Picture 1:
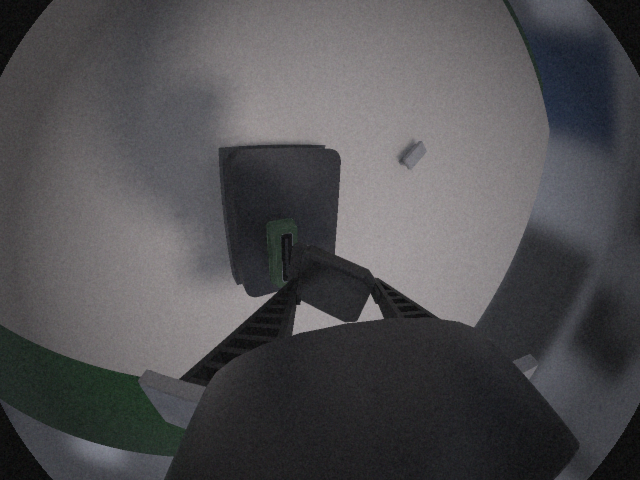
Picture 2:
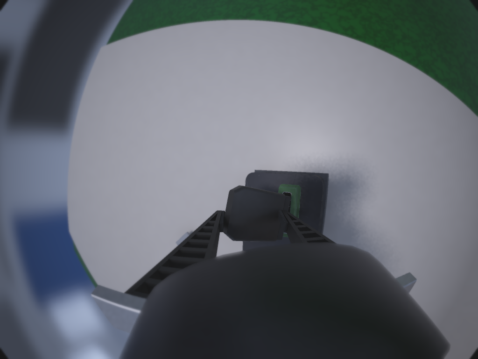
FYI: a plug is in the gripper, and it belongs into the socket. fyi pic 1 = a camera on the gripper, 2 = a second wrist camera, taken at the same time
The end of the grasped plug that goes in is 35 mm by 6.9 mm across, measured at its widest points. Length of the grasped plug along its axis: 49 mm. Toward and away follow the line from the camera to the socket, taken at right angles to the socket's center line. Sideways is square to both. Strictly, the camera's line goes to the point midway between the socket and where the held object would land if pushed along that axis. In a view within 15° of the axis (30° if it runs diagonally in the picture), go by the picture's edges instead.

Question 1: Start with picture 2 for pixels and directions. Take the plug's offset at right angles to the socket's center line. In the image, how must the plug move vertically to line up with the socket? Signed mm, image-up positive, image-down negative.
+1.3 mm

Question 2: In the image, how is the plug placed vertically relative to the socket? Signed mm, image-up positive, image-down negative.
-1.3 mm

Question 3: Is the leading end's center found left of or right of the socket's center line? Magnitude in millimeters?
right, 2.5 mm

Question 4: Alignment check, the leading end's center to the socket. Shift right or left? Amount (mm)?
left, 2.5 mm

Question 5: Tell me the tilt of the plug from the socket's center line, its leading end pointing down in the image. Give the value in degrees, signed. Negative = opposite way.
12

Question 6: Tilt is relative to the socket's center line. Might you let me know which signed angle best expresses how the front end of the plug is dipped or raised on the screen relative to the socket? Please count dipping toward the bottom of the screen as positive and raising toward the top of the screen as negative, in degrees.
+12°
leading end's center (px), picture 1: [291, 266]
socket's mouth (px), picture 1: [287, 258]
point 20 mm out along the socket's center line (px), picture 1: [301, 273]
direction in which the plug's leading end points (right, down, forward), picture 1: [-0.88, -0.38, 0.29]
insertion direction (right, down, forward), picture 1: [-0.52, -0.37, 0.77]
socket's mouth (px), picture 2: [285, 213]
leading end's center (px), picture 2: [284, 218]
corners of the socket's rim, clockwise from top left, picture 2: [282, 191], [291, 192], [287, 233], [279, 231]
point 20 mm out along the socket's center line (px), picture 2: [278, 218]
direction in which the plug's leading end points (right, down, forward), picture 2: [0.87, 0.19, 0.45]
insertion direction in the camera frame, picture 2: [0.51, -0.04, 0.86]
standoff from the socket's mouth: 12.4 mm
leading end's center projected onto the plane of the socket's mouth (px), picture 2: [288, 214]
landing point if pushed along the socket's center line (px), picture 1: [283, 257]
